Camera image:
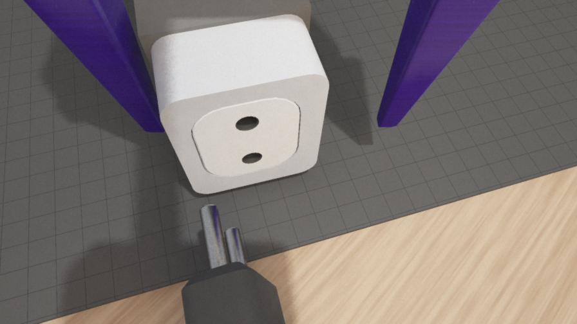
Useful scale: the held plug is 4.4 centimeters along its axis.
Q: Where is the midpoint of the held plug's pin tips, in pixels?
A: (220, 219)
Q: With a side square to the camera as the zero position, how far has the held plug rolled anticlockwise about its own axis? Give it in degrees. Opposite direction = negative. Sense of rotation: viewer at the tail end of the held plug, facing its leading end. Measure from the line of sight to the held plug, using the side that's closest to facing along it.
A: 14.2
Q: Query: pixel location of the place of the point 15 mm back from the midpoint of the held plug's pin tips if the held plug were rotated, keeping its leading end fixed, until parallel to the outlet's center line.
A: (232, 275)
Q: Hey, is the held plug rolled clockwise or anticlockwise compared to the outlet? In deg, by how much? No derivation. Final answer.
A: 10.4 deg anticlockwise
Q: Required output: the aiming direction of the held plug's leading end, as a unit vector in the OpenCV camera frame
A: [-0.26, -0.85, 0.46]
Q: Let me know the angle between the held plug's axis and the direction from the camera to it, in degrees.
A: 68.2
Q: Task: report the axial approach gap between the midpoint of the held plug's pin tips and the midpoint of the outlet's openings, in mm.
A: 21
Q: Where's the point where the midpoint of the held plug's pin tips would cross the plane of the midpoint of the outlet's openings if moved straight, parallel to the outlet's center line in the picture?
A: (207, 151)
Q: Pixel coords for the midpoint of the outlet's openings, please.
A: (249, 142)
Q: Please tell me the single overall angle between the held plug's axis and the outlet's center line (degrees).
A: 0.0
